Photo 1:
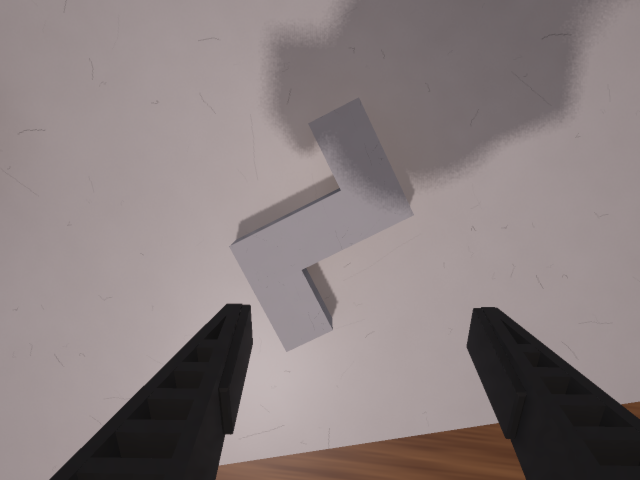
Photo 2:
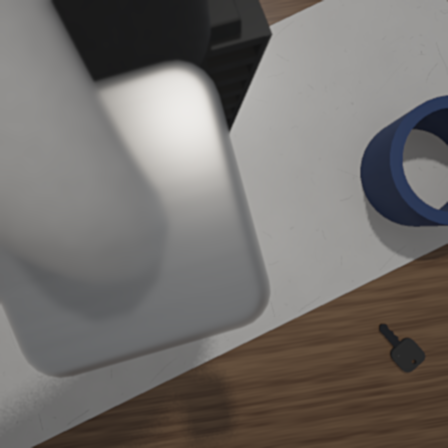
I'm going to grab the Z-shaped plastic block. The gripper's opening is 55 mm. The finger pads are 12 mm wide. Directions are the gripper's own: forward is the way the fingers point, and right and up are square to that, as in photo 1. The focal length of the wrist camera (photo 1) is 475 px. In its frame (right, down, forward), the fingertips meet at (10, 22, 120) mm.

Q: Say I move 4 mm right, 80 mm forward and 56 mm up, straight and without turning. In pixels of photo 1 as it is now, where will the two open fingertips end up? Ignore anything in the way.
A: (286, 61) and (441, 63)

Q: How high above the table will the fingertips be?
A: 26 mm

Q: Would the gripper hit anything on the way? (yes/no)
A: no

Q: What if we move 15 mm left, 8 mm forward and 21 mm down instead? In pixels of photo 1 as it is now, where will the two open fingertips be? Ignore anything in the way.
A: (208, 368) and (399, 371)

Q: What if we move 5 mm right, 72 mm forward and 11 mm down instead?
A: (289, 243) and (427, 244)

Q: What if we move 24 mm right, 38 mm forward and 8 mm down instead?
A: (340, 278) and (505, 281)

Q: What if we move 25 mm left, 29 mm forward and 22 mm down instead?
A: (190, 325) and (357, 327)

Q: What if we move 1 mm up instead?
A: (251, 320) and (469, 323)

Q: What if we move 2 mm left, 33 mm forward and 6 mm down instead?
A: (260, 280) and (432, 282)
